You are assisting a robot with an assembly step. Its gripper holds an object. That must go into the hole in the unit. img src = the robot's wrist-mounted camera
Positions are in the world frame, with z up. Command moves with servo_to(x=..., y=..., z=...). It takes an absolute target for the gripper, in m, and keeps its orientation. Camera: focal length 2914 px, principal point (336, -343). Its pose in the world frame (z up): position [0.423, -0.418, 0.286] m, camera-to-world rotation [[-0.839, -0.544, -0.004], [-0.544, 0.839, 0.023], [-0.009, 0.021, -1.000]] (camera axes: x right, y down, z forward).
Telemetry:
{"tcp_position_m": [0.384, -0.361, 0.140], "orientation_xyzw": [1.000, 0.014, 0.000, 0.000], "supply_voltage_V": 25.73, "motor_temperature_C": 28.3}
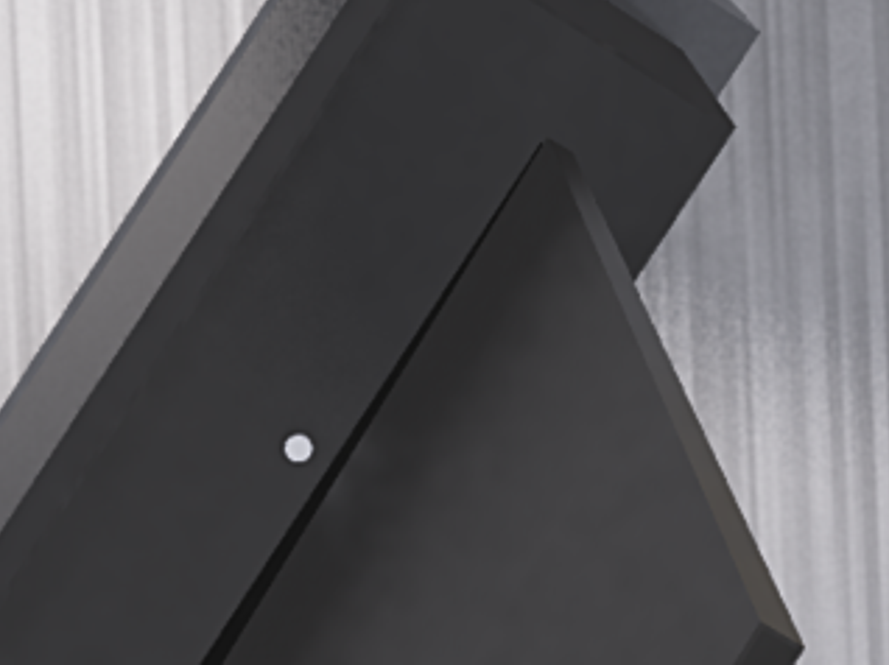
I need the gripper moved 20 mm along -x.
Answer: servo_to(x=0.364, y=-0.361, z=0.140)
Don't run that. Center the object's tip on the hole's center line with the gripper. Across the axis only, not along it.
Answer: servo_to(x=0.383, y=-0.359, z=0.140)
